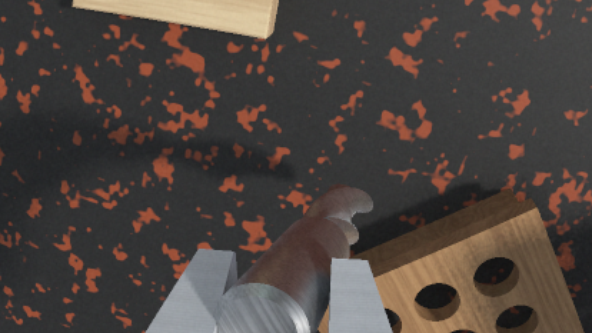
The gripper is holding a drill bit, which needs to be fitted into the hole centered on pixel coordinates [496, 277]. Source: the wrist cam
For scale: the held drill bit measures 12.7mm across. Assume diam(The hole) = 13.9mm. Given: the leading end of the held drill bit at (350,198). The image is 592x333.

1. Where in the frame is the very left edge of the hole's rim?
(473,282)
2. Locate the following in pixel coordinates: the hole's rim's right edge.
(519,272)
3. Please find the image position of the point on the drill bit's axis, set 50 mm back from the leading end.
(315,249)
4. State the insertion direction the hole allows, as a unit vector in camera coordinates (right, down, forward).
[-0.09, -0.32, 0.94]
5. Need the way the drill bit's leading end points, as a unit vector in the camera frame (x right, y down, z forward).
[0.02, -0.10, 0.99]
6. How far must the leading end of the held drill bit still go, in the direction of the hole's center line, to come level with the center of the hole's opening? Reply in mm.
4.0 mm
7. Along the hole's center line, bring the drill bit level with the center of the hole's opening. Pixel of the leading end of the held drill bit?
(350,192)
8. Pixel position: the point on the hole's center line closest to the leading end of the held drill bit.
(499,284)
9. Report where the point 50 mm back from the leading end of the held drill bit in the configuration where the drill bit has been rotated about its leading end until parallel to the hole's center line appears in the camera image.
(347,304)
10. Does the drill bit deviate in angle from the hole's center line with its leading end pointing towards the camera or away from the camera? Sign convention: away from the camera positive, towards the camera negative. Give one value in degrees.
14
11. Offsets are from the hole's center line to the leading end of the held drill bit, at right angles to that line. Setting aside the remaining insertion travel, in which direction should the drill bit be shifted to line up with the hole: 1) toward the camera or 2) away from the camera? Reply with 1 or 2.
2
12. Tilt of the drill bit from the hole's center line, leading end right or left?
right
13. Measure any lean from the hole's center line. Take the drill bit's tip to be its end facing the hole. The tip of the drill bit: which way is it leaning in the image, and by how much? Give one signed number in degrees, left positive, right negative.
-3°
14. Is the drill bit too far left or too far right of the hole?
left
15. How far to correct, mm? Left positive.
-34.9 mm
